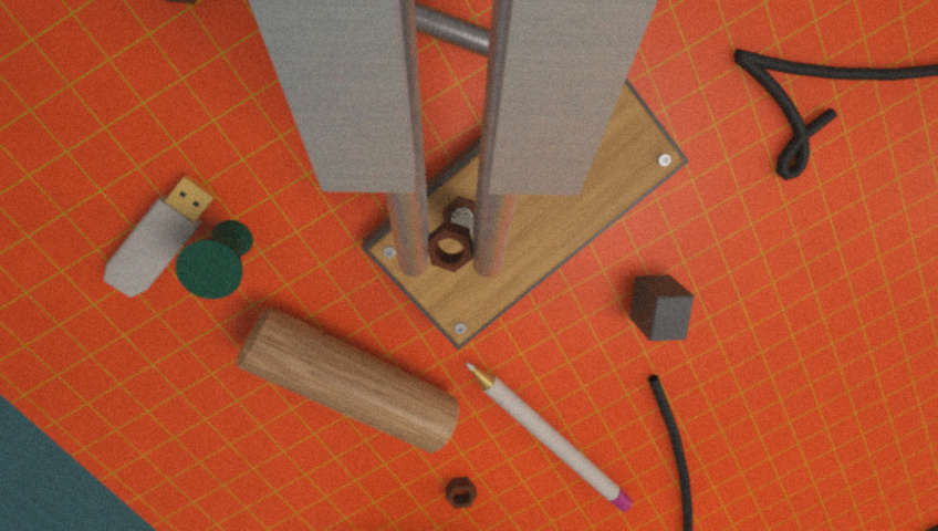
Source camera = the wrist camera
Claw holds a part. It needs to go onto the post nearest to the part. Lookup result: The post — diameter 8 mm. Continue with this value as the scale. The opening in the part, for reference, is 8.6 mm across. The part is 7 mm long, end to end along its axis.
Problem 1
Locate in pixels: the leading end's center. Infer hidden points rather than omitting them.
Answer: (451, 241)
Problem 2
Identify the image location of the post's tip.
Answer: (462, 226)
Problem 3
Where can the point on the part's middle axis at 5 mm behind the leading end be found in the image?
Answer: (450, 248)
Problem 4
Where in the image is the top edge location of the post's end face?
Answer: (462, 214)
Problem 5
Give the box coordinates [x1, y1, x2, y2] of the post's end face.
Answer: [451, 214, 474, 237]
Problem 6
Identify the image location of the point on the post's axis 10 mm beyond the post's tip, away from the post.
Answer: (463, 232)
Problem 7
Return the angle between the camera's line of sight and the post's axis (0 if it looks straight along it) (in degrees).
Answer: 11°
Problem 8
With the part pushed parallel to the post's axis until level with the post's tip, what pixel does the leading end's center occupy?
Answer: (451, 233)
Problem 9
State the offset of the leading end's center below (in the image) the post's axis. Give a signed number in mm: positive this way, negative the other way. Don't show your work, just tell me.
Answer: 2
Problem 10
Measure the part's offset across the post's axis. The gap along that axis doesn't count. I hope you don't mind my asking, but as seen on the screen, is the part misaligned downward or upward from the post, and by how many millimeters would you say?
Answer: Downward, 2 mm
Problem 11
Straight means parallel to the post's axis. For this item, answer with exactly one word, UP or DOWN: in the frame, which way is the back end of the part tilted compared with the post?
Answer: DOWN
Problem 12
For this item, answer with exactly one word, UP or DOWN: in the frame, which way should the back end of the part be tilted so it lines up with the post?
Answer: UP
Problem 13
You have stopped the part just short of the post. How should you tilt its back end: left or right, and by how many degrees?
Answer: Right, 6°
